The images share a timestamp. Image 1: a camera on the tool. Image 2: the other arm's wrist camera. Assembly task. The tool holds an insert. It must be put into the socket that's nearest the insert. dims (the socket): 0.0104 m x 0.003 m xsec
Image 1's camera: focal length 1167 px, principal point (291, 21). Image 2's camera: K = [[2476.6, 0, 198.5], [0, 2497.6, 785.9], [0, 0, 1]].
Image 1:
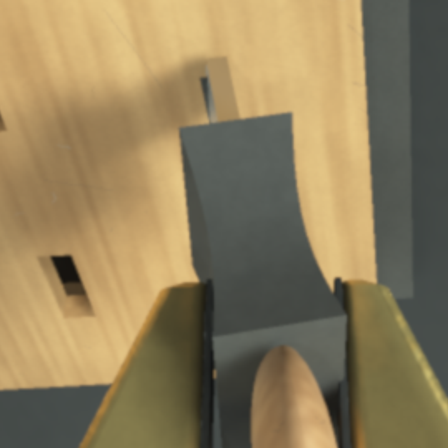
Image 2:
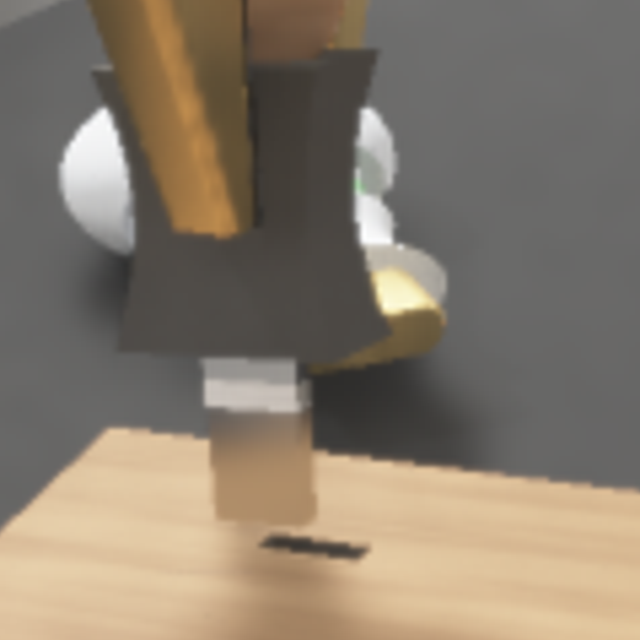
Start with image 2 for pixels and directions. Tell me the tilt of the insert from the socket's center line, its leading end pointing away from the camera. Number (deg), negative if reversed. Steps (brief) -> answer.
If it were straight, the insert would be seen about 63° from end-on
It's seen about 74° from end-on
Its tail end leans 74 - 63 = 11° further from the camera, so its leading end points nearer to the camera
Answer: -11
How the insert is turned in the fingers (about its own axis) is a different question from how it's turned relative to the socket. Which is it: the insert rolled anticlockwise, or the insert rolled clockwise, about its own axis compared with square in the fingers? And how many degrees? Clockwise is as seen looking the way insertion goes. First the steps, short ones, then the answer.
Across its leading end, its midline runs from (223, 516) to (309, 524)
Square in the fingers, that would run from (223, 516) to (308, 524)
So it's rolled about 0°
Answer: 0°
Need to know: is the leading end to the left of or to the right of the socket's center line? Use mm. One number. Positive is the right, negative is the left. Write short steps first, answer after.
Leading end at (266, 520), socket at (315, 547)
Gap along the axis ≈ 1.7 mm
Pushed straight in, it lands at (267, 536)
Its miss has a component of 46.8 px to the left
Scale that way ≈ 10.49 px/mm
Offset = 46.8 / 10.49 = 4.5 mm
Answer: -4.5
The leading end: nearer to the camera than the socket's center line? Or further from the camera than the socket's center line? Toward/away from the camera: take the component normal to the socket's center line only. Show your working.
Image 2: leading end at (266, 520), socket at (315, 547)
Image 1: leading end at (217, 86), socket at (217, 104)
Let g be the gap along the axis, d the offset away from image 2's camera, and s the offset to the right in image 2
s ≈ -4.5 mm
In image 2 it looks 2.8 mm out along the axis: 0.88 g + 0.47 d + 0.01 s = 2.8
In image 1 it looks 0.0 mm across the axis (right is positive): 0.83 d + 0.56 s = 0.0
Solving: g = 1.6 mm, d = 3.0 mm
Answer: further
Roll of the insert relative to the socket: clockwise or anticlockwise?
clockwise
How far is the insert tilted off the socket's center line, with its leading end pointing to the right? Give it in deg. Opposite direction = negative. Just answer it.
-1
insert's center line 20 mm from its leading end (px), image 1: (243, 213)
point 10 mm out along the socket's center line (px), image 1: (215, 168)
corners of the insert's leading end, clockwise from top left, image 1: (205, 58), (225, 56), (229, 112), (209, 114)
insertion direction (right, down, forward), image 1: [-0.02, -0.72, 0.69]
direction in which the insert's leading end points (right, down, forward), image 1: [-0.19, -0.65, 0.74]
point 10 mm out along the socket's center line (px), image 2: (308, 450)
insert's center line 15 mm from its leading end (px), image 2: (255, 364)
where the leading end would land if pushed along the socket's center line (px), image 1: (218, 75)
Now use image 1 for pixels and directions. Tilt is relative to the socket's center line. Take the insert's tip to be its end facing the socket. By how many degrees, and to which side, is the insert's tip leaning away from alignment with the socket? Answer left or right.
9 degrees, left
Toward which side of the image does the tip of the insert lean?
Left
